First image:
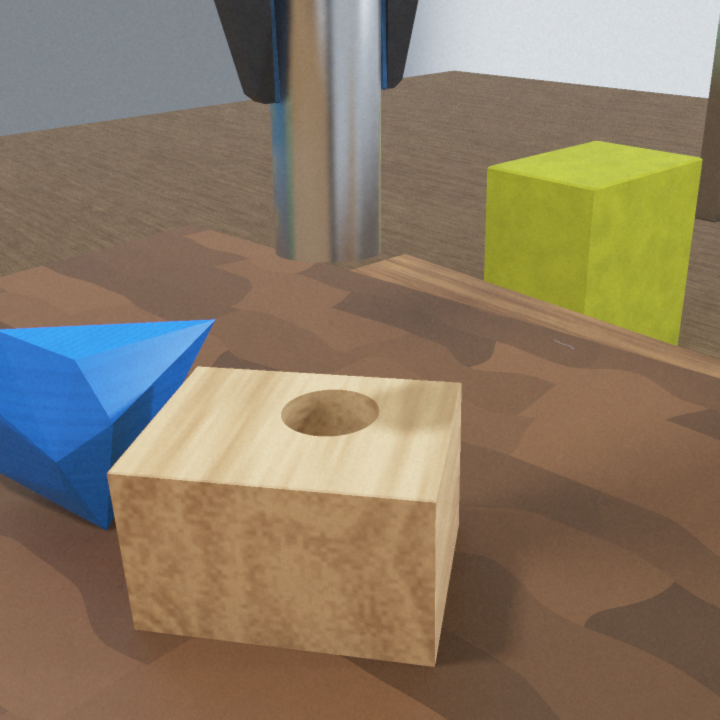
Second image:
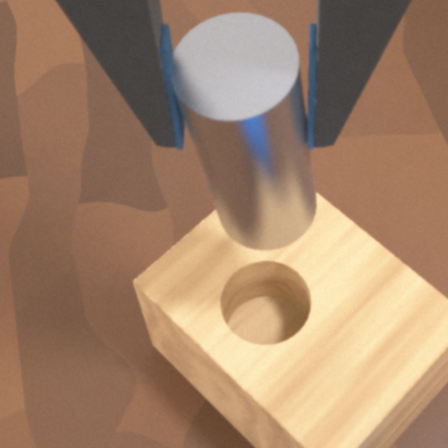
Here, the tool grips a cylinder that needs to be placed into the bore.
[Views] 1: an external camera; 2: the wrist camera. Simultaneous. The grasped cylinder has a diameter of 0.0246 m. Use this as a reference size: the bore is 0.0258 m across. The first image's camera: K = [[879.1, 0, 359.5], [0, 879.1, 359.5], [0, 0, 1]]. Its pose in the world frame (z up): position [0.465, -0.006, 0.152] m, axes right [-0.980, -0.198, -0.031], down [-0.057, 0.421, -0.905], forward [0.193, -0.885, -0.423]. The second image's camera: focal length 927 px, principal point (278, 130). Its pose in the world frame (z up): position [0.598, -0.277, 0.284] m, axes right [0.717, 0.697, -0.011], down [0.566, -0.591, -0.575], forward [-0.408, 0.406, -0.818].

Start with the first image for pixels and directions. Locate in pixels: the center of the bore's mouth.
(330, 411)
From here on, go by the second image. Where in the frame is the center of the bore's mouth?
(265, 301)
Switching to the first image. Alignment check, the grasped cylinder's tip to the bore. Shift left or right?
Left
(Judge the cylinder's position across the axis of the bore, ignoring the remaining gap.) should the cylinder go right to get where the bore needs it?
no
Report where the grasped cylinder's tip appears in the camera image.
(328, 251)
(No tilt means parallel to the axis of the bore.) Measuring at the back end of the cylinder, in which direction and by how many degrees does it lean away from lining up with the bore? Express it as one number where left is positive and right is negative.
-2°
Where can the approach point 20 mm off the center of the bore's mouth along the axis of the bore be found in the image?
(326, 341)
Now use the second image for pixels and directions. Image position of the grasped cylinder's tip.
(267, 204)
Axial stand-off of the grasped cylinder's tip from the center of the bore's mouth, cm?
4.53 cm
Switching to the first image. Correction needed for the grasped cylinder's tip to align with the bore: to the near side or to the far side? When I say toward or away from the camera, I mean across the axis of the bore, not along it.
Far side
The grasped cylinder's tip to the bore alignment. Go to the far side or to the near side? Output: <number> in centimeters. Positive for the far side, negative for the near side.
+0.50
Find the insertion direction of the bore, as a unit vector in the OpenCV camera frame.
[0.03, 0.91, 0.42]
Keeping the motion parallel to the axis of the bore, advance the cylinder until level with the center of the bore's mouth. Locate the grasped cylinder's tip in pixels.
(336, 420)
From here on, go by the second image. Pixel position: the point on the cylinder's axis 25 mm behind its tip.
(255, 155)
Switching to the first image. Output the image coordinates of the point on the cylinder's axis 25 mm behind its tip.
(326, 141)
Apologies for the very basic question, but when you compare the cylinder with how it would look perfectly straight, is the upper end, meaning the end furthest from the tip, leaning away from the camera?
Yes
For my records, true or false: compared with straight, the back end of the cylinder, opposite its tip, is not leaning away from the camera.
False
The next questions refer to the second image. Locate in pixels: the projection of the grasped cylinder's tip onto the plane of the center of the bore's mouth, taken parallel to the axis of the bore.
(270, 285)
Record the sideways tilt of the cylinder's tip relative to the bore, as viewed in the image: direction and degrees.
Right, 5°
